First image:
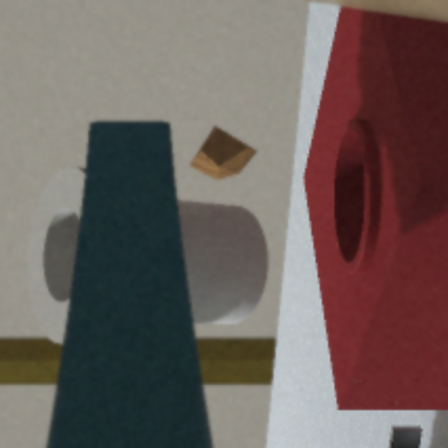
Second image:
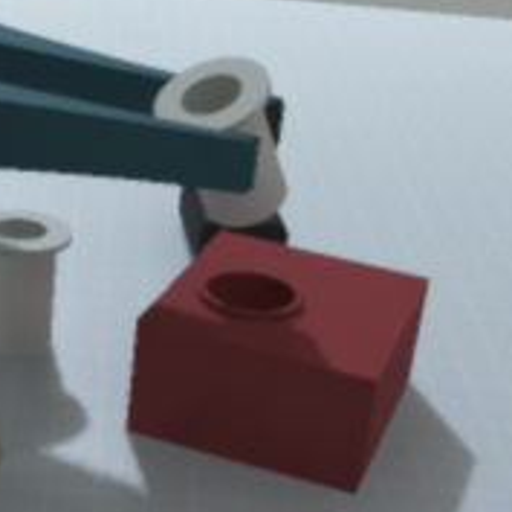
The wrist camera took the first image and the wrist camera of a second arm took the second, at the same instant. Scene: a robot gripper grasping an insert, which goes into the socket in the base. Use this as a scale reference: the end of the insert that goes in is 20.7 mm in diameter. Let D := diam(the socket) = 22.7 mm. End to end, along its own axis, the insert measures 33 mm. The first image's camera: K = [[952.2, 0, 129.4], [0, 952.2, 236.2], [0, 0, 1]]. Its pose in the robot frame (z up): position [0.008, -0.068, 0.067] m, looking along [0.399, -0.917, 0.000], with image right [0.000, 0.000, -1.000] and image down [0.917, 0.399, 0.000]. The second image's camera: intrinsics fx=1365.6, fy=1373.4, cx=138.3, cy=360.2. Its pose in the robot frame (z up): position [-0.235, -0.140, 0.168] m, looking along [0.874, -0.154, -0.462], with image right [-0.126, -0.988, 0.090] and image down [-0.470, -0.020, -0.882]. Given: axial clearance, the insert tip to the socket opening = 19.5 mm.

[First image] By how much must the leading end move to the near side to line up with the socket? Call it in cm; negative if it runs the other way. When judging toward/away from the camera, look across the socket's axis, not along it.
0.39

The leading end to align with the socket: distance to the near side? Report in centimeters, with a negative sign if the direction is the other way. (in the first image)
0.39

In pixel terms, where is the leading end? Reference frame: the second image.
[247, 197]

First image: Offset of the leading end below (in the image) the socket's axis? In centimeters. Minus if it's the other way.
1.18

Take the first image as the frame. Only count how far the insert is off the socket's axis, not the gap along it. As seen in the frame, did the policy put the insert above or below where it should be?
Below

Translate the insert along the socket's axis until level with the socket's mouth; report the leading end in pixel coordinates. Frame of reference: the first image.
[343, 264]

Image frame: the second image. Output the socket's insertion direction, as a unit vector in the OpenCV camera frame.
[-0.09, 0.88, 0.46]

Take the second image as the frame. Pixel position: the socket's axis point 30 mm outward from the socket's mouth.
[267, 175]

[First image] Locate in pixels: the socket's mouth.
[348, 196]

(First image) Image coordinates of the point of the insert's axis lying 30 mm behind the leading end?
[77, 255]

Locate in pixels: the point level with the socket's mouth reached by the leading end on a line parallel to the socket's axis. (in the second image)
[237, 269]

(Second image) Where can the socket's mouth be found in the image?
[251, 290]

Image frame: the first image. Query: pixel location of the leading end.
[231, 264]

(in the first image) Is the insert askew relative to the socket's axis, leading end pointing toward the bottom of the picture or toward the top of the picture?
down

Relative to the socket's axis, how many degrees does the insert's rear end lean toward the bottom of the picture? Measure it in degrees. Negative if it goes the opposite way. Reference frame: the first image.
-3.8

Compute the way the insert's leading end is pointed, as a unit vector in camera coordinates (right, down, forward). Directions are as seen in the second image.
[0.31, 0.66, 0.69]

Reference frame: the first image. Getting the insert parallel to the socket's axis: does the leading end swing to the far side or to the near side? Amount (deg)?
near side, 29.6°
